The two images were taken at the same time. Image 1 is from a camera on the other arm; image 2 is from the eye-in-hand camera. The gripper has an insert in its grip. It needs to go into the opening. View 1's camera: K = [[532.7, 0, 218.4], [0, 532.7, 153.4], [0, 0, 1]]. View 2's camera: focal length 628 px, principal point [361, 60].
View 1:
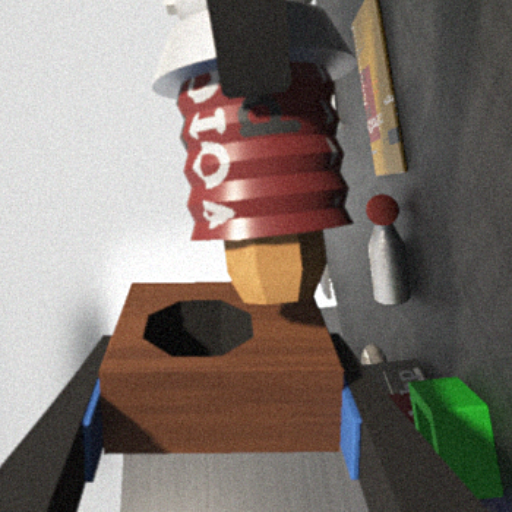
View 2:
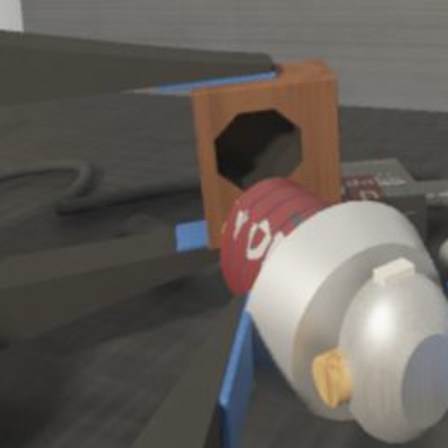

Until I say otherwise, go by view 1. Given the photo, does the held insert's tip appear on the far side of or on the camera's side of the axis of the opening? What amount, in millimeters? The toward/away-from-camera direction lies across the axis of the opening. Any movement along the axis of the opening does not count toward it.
Camera's side, 3.6 mm

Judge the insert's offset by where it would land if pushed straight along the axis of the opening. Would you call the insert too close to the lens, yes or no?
Yes

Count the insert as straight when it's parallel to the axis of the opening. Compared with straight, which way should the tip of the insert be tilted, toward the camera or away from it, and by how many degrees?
Away from the camera, 17°

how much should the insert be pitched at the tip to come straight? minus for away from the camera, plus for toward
-17°

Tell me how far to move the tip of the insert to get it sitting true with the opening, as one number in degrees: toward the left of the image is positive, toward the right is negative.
6°

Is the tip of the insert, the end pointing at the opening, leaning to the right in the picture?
Yes
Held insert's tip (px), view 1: [278, 296]
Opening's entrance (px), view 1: [198, 325]
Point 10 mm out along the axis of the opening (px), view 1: [197, 281]
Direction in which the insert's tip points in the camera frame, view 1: [0.11, 0.99, -0.10]
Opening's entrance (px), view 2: [259, 150]
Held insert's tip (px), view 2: [251, 225]
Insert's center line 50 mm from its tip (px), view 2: [359, 319]
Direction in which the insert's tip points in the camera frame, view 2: [-0.55, -0.14, 0.83]
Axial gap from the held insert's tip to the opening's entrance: 8.6 mm
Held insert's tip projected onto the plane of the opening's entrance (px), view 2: [248, 208]
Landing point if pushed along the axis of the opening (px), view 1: [278, 335]
